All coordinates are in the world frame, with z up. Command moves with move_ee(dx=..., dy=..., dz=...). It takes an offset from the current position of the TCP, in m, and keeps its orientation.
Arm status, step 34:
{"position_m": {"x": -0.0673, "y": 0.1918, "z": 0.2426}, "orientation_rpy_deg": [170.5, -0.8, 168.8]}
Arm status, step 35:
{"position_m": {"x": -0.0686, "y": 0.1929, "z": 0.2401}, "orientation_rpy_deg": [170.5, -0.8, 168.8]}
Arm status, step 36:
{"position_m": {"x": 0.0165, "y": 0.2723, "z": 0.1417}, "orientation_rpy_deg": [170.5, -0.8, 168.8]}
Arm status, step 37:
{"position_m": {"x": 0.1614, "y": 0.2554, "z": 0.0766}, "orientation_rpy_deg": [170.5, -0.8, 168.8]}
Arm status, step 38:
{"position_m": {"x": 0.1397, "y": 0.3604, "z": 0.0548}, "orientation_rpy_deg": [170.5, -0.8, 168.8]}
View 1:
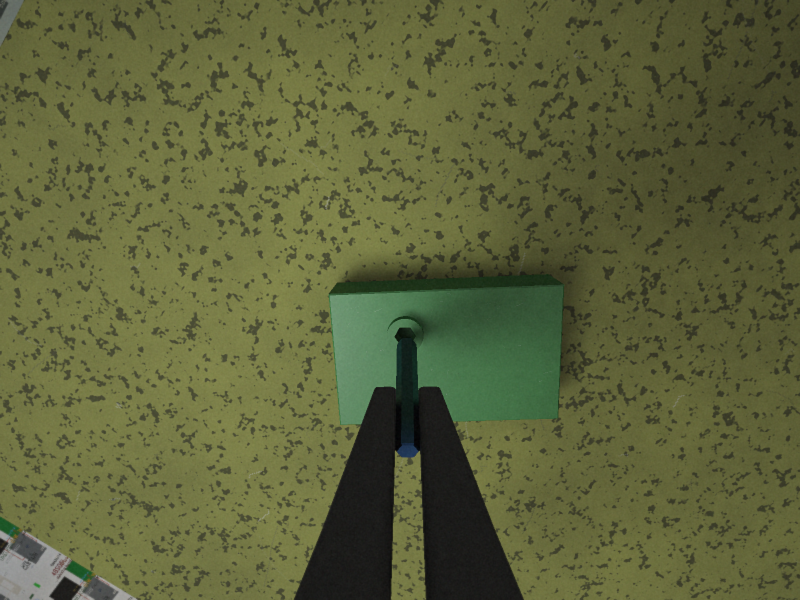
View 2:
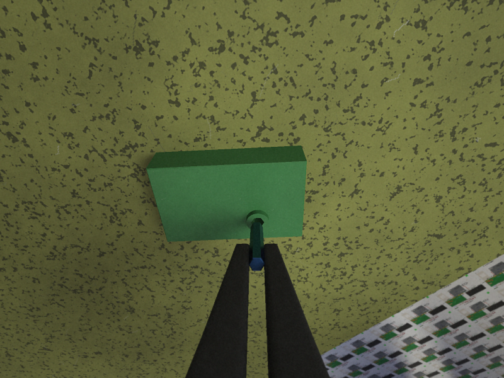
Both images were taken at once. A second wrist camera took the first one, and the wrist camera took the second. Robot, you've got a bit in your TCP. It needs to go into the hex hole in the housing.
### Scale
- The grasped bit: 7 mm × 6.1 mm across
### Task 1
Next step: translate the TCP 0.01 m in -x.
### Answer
move_ee(dx=-0.0100, dy=0.0000, dz=0.0000)
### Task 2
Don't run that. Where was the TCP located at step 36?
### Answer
{"x": 0.0165, "y": 0.2723, "z": 0.1417}
